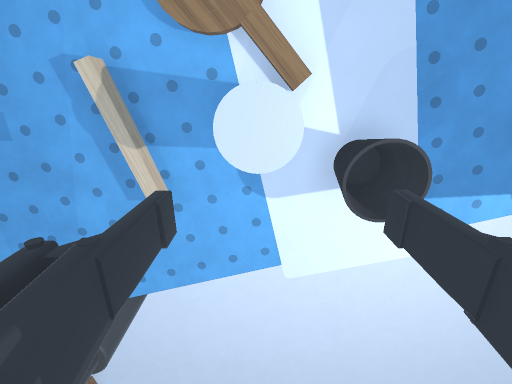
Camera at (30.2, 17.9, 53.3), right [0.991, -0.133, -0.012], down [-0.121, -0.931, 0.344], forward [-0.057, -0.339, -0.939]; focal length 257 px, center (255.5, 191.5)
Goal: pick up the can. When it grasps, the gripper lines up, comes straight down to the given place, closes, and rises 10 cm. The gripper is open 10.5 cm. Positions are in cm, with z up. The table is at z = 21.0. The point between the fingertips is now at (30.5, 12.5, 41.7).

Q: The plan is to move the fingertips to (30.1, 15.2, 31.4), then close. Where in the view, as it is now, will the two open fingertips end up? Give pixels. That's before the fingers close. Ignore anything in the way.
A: (200, 132) and (325, 131)

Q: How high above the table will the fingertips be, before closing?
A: 10.4 cm

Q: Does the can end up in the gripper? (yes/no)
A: yes
